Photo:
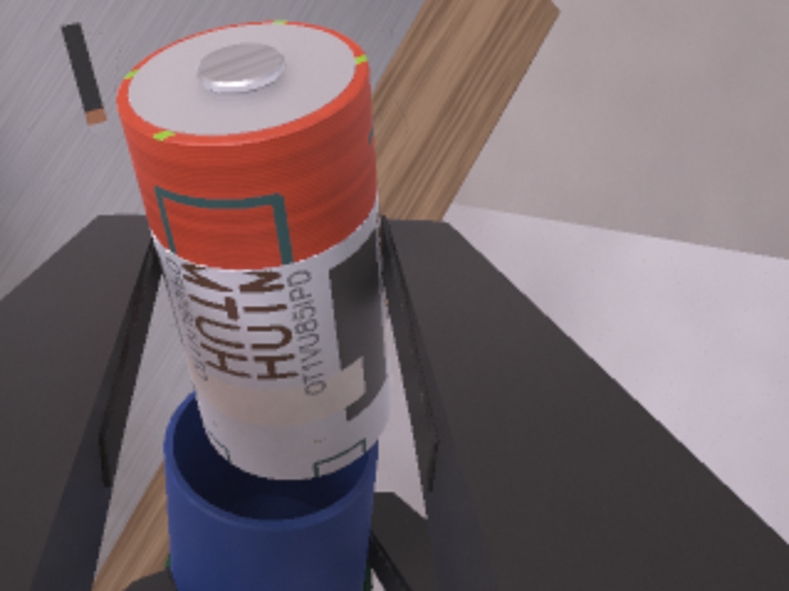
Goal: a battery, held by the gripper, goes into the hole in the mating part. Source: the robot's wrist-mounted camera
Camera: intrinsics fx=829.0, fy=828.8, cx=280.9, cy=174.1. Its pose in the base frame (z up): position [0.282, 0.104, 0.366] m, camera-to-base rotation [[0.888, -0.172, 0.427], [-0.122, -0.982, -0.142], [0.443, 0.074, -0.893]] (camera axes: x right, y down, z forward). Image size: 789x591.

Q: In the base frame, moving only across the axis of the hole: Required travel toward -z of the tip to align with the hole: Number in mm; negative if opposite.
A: 2.7
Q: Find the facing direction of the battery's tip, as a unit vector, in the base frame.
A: [0.21, -0.90, -0.39]
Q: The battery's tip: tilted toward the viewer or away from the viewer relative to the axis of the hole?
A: away
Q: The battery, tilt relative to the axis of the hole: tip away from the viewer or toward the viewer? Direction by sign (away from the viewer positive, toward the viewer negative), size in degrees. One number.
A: 6
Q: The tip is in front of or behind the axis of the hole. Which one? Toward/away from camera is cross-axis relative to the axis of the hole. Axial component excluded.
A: in front
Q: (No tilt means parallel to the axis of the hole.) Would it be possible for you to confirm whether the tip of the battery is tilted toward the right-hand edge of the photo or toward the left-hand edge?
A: It is tilted toward the right-hand edge.
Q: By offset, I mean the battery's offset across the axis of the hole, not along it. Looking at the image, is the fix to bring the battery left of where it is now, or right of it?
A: The fix is to bring it left.
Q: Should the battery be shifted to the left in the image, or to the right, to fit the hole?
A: It should be shifted to the left.
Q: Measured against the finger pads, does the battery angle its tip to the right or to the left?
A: right
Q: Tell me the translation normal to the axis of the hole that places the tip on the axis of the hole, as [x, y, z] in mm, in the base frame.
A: [-2.3, 1.0, -2.7]
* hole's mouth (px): [271, 437]
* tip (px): [296, 398]
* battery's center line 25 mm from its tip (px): [273, 259]
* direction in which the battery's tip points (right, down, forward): [0.12, 0.82, 0.56]
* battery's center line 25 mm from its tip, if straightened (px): [303, 245]
